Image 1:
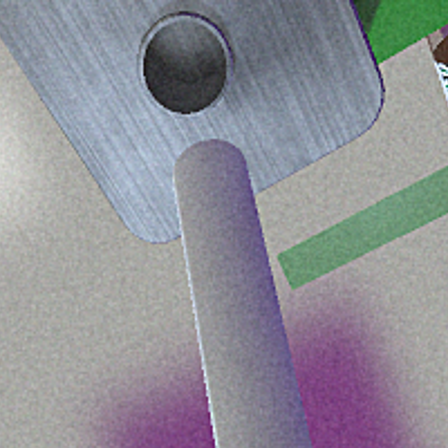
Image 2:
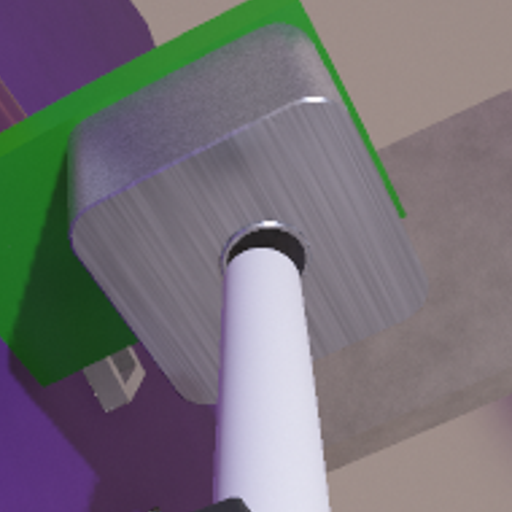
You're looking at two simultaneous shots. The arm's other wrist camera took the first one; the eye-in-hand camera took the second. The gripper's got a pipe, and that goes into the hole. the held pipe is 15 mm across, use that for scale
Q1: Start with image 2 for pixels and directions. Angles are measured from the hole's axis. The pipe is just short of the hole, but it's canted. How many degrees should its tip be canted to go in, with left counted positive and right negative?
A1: +4°

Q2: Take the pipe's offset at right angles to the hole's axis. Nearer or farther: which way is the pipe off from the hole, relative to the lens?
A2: Nearer

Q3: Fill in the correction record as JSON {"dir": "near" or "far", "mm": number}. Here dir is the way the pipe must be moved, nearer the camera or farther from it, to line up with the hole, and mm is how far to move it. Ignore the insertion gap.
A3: {"dir": "far", "mm": 12.7}

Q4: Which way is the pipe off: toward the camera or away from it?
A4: Toward the camera, 12.7 mm.

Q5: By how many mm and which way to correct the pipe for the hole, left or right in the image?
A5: 2.1 mm right

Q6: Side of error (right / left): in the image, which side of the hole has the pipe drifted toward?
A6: Left

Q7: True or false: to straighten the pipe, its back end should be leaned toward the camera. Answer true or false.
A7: false

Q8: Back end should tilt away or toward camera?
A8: away
